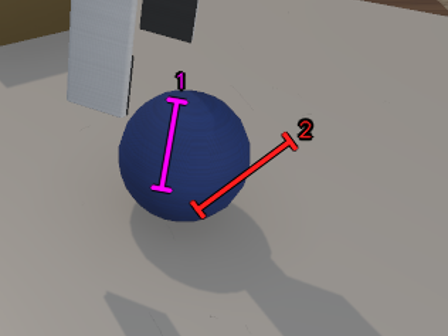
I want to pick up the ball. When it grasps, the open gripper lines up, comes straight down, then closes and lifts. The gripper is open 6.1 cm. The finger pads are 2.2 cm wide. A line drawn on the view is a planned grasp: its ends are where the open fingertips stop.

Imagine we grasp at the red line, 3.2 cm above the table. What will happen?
A finger catches its edge, and pushes it aside.
